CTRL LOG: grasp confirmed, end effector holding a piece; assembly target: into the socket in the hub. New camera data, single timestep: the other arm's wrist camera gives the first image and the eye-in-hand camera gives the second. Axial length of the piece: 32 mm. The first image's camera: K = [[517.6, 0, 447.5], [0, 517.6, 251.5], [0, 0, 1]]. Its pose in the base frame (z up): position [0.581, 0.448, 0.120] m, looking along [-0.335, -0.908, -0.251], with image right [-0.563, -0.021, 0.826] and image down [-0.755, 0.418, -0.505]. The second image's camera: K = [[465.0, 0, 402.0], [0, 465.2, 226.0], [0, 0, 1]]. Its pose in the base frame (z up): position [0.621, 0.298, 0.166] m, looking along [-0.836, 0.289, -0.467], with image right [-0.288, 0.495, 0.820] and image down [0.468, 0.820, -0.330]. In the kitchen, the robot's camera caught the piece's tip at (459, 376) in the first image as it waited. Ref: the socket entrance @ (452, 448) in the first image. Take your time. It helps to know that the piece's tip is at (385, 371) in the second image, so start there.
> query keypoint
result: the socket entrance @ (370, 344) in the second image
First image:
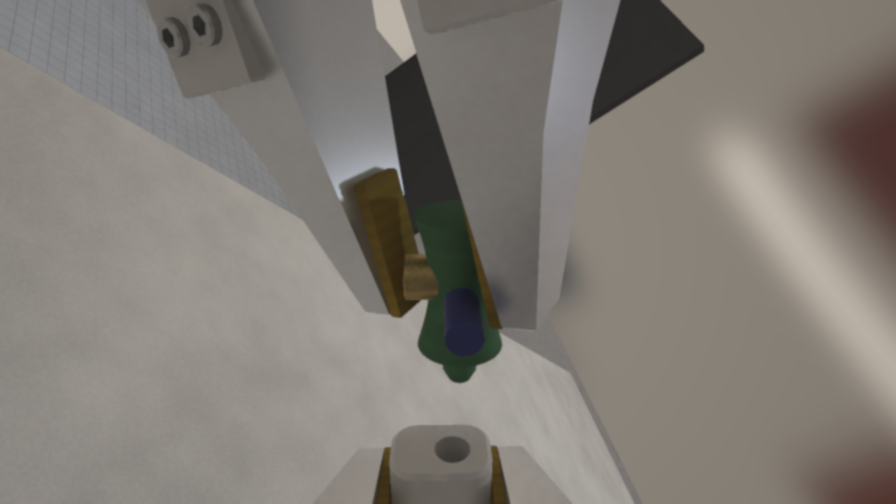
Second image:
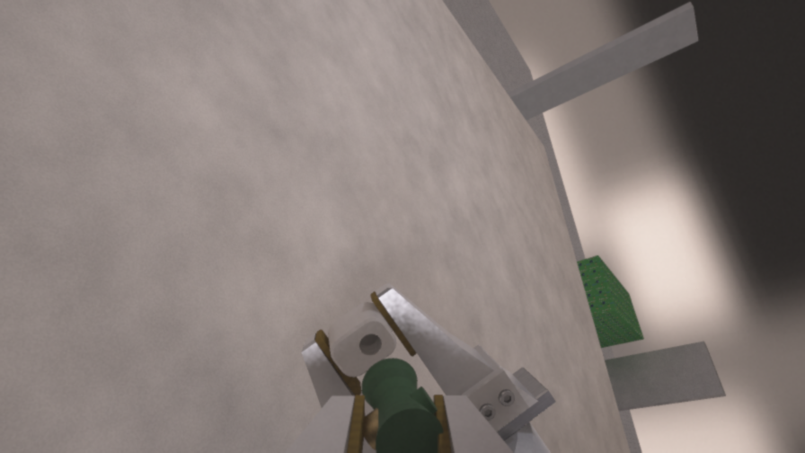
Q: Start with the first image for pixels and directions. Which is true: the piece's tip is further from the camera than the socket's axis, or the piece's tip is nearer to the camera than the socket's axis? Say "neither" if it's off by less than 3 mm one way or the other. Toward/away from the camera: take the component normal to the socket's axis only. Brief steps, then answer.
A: The first image: tip at (459, 376), socket at (452, 448)
The second image: tip at (385, 371), socket at (370, 344)
Let g be the gap along the axis, d the offset away from the first image's camera, and s the offset to the right in the first image
s ≈ 1.3 mm
In the first image it looks 12.8 mm out along the axis: 0.72 g + 0.69 d - 0.01 s = 12.8
In the second image it looks 8.5 mm out along the axis: 0.43 g - 0.87 d - 0.23 s = 8.5
Solving: g = 18.7 mm, d = -0.9 mm
Final answer: neither

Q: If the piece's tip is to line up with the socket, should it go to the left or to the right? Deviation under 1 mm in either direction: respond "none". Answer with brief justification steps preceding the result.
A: Tip at (459, 376), socket at (452, 448)
Gap along the axis ≈ 18.6 mm
Pushed straight in, it lands at (458, 451)
Its miss has a component of 6.4 px to the right
Scale that way ≈ 4.88 px/mm
Offset = 6.4 / 4.88 = 1.3 mm
Final answer: left
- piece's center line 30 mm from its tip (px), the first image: (460, 228)
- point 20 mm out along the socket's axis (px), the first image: (452, 367)
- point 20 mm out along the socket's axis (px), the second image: (380, 374)
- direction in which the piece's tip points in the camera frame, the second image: [-0.21, -0.17, 0.96]
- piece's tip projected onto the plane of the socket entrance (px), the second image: (375, 344)
